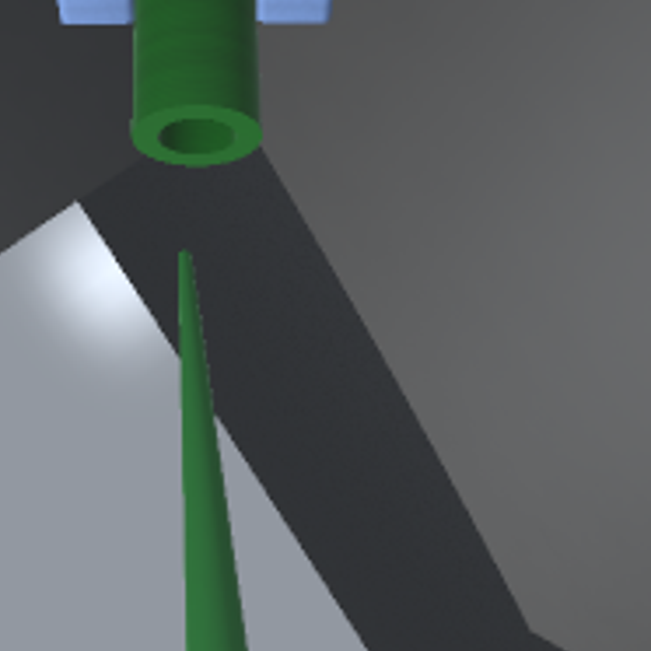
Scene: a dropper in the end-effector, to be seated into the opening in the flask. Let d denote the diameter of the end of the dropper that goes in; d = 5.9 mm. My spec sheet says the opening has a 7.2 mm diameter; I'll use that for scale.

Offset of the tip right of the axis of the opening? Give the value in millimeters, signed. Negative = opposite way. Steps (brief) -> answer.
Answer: Tip at (184, 254), opening at (197, 137)
Gap along the axis ≈ 12.0 mm
Pushed straight in, it lands at (184, 133)
Its miss has a component of 12.8 px left
Scale that way ≈ 10.93 px/mm
Offset = 12.8 / 10.93 = 1.2 mm
=> -1.2
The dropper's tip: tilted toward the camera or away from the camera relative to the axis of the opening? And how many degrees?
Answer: 16 degrees away
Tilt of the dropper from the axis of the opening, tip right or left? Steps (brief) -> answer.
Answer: Tip at (184, 254)
30 mm back along its center line: (211, 579)
If it were straight, that would be at (185, 603)
The difference has a component of 24.9 px right
At about 12.96 px/mm, that's 24.9 / 12.96 = 1.9 mm
Its rear end leans asin(1.9 / 30) = 4° that way, so its tip points left
=> Left
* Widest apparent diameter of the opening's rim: 78 px
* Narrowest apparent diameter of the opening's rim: 36 px
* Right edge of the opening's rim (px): (236, 137)
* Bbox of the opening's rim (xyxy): [158, 118, 235, 154]
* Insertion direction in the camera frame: [0.00, -0.97, 0.24]
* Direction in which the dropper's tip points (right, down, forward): [-0.06, -0.86, 0.50]
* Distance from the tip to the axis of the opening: 1.4 mm
